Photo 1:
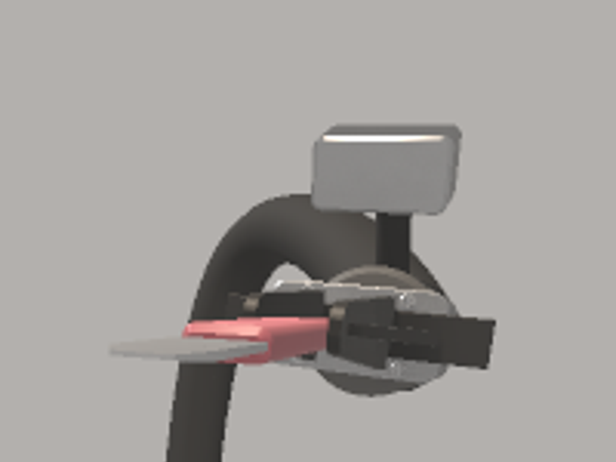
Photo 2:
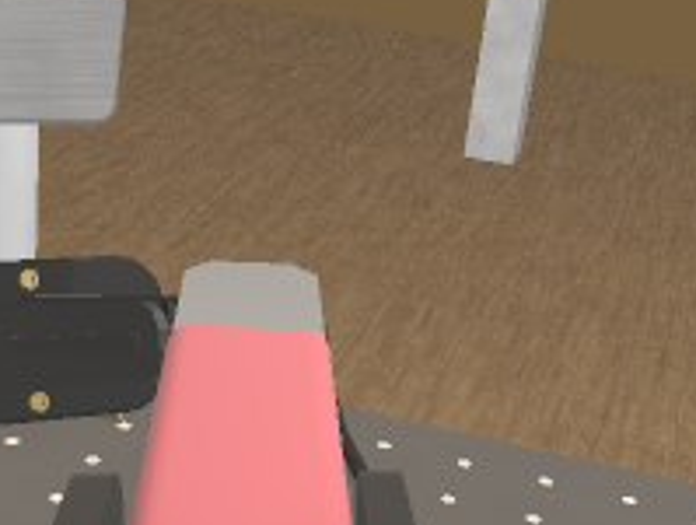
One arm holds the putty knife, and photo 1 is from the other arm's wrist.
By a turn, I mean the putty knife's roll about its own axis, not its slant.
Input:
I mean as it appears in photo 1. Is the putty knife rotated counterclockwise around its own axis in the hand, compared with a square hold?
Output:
Yes
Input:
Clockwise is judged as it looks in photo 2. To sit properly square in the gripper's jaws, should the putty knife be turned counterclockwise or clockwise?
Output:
Counterclockwise
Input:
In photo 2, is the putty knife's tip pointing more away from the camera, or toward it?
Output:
Away
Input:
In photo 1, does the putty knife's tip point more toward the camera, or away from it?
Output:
Toward
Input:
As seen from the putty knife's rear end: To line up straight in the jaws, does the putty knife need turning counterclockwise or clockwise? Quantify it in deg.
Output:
Counterclockwise, 3 deg
